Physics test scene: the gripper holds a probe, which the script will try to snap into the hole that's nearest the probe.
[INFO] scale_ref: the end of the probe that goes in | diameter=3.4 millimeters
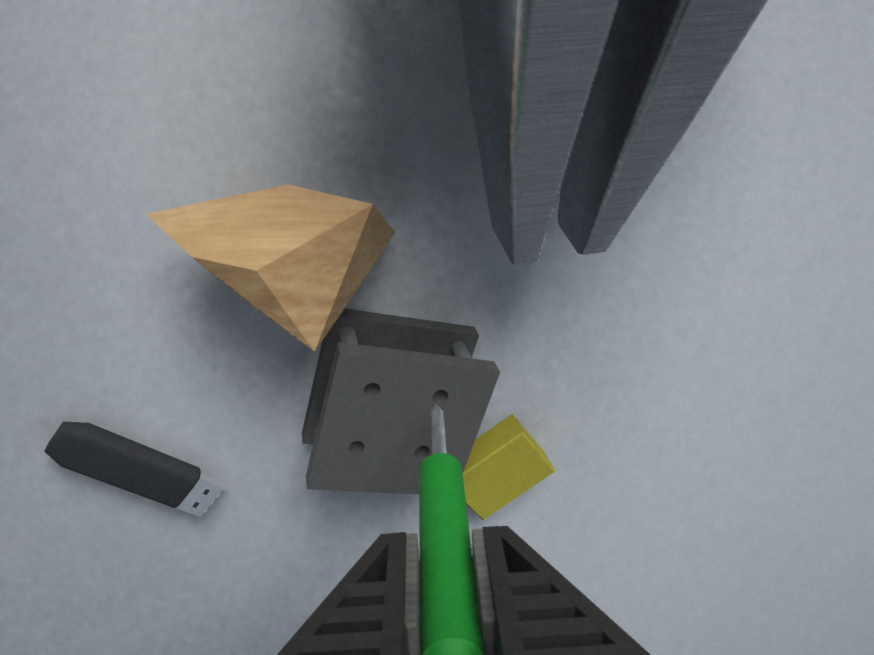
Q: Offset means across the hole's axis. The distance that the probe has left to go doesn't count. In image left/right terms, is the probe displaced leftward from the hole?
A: Yes
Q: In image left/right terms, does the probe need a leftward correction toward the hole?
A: No
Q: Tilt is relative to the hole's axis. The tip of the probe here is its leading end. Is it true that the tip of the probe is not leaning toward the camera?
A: Yes
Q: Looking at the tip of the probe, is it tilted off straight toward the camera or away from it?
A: Away
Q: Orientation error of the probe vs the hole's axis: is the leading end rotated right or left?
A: right
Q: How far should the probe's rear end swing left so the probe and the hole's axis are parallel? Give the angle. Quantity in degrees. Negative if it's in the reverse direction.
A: -8
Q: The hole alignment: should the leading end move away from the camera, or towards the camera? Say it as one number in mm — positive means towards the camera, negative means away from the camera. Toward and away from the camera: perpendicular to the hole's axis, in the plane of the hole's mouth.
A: -3.4
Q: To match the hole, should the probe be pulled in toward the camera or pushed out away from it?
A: Pushed out
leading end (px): (436, 404)
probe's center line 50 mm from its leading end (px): (443, 523)
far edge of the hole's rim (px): (442, 402)
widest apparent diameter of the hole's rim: 16 px
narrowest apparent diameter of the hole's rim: 13 px
